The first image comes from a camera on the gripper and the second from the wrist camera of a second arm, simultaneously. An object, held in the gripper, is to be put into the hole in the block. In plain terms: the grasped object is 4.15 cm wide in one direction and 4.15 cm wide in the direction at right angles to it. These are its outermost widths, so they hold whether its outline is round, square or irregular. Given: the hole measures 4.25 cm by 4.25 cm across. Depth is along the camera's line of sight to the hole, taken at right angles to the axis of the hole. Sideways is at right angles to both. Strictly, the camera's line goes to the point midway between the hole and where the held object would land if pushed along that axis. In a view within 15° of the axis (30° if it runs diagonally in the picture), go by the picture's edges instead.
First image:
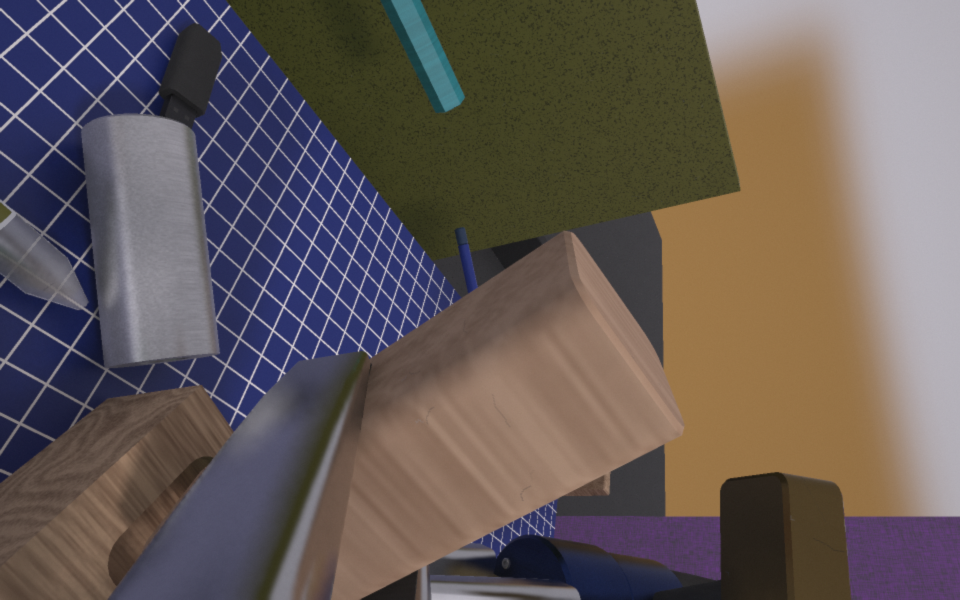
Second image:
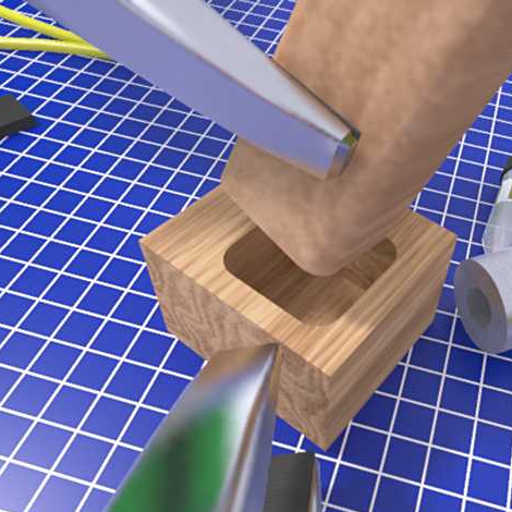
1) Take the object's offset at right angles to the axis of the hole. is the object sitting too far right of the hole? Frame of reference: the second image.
no
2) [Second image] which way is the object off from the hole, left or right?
left
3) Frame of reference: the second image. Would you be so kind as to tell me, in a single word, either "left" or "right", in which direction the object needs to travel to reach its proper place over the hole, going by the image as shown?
right
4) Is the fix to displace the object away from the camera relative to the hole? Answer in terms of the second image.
No
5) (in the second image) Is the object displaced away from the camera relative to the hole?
Yes
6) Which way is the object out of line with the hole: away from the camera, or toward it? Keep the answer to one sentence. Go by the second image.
It is out of line away from the camera.
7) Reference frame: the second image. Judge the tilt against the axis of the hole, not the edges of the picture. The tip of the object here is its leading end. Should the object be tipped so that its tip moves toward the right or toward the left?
Its tip should move toward the right.
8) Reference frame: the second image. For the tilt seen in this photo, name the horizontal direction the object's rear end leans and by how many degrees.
Right, 23°
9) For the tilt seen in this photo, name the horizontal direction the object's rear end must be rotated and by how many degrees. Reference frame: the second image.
Left, 23°
